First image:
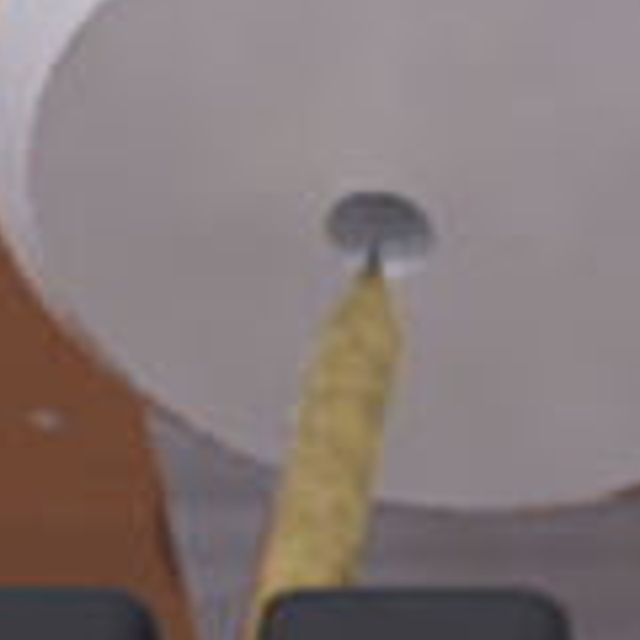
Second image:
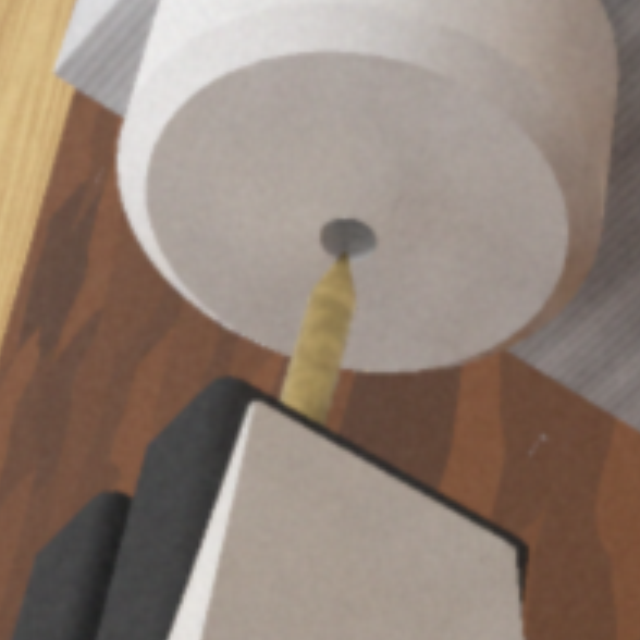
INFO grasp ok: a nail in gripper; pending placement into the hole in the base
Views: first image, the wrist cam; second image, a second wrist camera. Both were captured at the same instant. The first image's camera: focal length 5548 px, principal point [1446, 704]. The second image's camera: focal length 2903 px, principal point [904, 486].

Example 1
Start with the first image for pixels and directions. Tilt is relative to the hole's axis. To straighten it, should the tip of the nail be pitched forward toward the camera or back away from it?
The tip should be pitched forward toward the camera.

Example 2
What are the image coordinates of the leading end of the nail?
[374, 261]

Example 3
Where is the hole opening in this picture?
[379, 232]

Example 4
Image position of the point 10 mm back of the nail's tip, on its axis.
[319, 512]

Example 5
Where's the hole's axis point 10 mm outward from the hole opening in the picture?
[326, 493]

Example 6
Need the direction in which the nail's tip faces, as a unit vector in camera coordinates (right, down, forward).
[0.00, -0.68, 0.73]

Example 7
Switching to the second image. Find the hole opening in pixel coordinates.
[348, 240]

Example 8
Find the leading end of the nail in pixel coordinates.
[345, 254]

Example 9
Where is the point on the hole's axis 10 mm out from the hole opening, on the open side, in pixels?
[320, 376]

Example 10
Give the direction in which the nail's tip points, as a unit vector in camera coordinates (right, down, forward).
[0.03, -0.69, 0.72]

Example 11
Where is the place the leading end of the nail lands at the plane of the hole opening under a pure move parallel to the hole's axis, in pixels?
[348, 239]

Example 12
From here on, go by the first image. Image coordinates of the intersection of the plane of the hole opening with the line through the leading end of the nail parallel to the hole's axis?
[380, 232]
